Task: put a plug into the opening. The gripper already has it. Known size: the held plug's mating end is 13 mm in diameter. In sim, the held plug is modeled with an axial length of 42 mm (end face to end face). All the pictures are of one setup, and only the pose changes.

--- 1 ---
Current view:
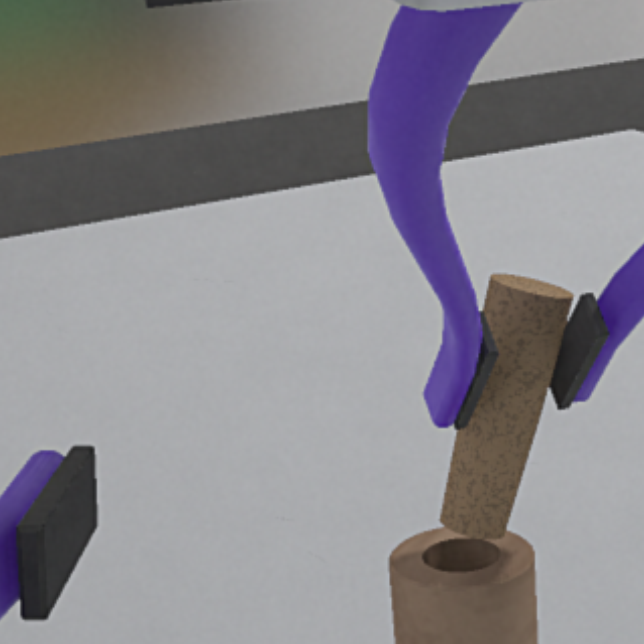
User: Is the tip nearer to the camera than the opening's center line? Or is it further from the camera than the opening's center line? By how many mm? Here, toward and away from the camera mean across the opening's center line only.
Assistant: 0.9 mm further

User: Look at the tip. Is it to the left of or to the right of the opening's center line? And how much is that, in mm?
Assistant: 2.0 mm right
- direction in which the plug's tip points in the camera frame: [-0.22, 0.94, 0.28]

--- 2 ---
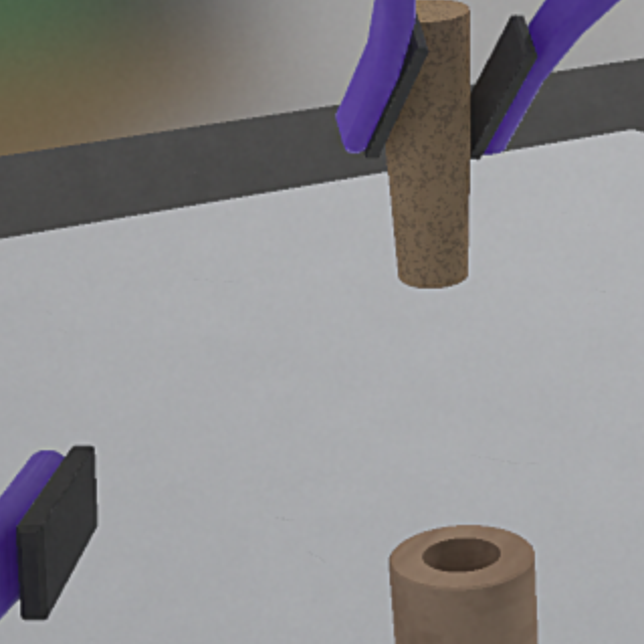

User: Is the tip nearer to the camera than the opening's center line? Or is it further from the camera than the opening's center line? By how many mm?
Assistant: 3.9 mm further

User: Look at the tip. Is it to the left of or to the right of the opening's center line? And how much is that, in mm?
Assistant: 1.8 mm left
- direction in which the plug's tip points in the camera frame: [0.04, 0.87, 0.49]

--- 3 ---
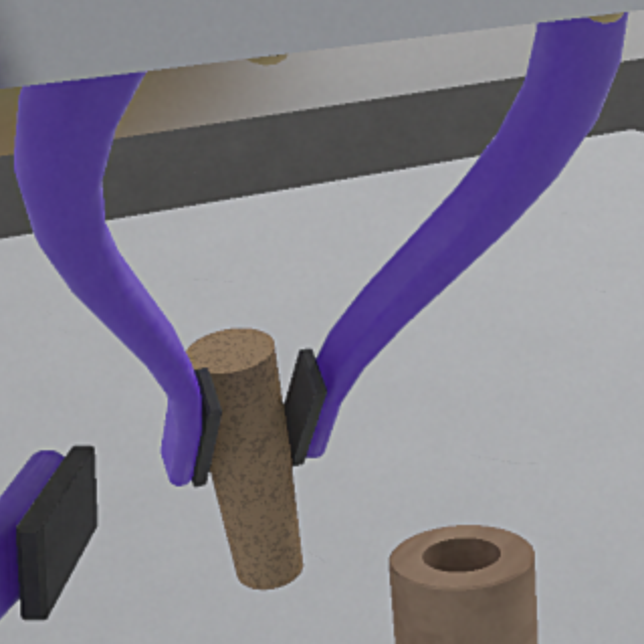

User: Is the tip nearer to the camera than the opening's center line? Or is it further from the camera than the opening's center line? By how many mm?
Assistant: 1.8 mm nearer

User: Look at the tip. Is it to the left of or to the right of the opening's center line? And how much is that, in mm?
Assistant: 32.0 mm left
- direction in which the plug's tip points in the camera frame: [0.10, 0.83, 0.54]

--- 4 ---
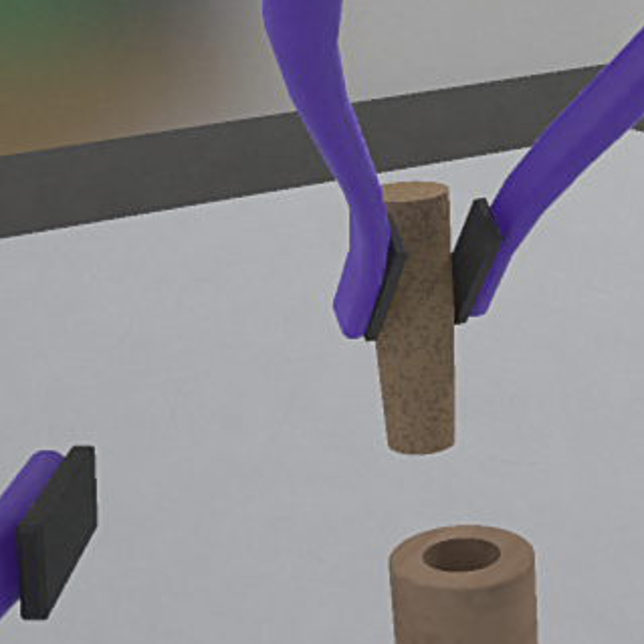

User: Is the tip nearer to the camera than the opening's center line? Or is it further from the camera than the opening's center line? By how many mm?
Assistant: 1.9 mm further

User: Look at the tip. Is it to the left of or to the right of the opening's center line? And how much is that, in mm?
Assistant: 5.4 mm left
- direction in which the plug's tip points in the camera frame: [0.07, 0.93, 0.37]

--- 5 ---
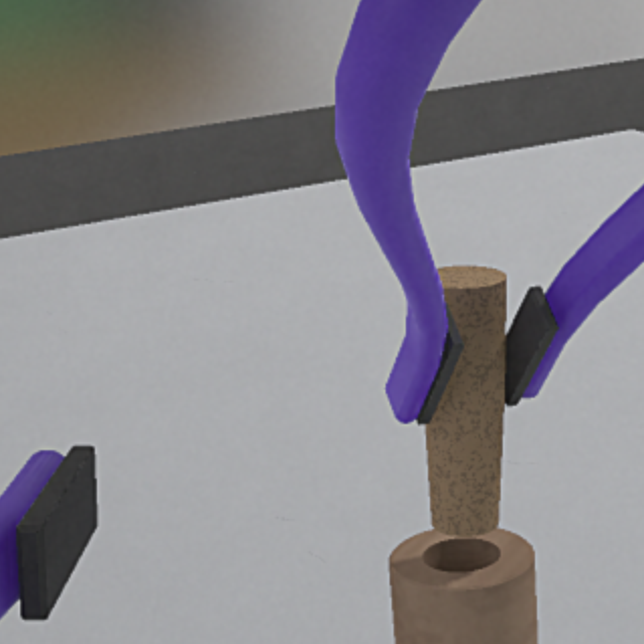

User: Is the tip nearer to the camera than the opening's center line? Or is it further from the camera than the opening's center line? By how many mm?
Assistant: 2.0 mm nearer

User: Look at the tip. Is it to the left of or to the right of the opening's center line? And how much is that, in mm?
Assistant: 0.9 mm right
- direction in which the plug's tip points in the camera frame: [0.02, 0.93, 0.36]

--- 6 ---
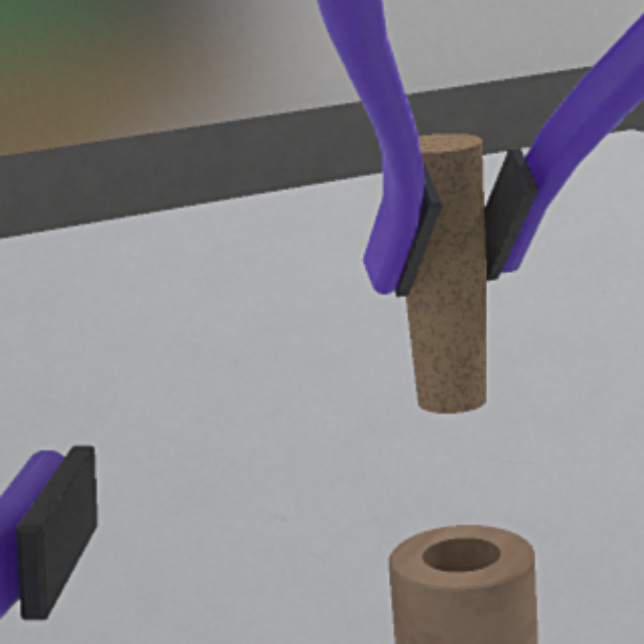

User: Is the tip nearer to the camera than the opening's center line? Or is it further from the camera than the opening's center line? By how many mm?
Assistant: 0.0 mm

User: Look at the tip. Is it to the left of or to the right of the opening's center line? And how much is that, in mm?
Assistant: 0.0 mm
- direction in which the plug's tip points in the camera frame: [0.07, 0.93, 0.37]

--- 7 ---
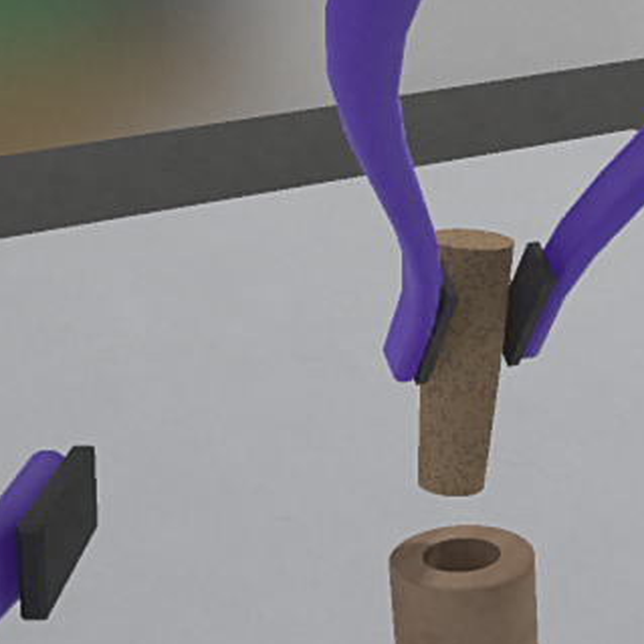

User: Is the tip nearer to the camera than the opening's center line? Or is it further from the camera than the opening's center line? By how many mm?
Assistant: 3.4 mm further

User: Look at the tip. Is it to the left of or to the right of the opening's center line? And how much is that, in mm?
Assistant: 1.1 mm left
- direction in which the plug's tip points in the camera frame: [-0.07, 0.93, 0.35]

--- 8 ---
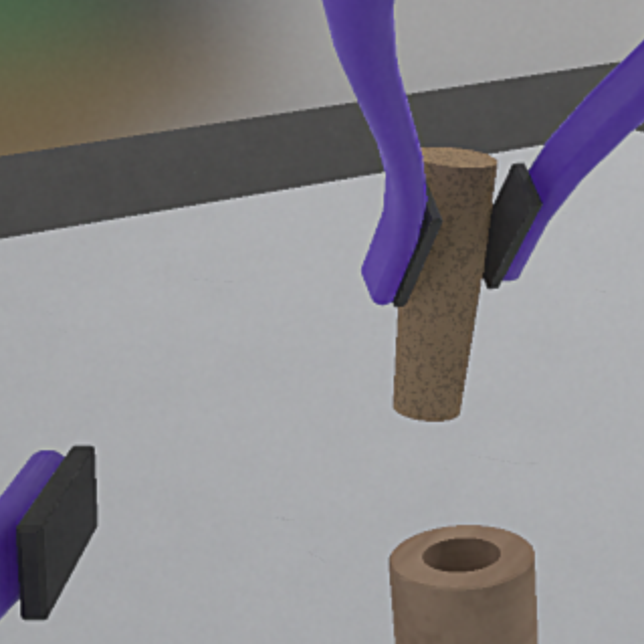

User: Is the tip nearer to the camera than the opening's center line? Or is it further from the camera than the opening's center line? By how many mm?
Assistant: 3.7 mm further

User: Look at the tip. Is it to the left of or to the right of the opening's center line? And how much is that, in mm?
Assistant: 4.3 mm left
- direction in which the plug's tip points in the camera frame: [-0.10, 0.92, 0.38]
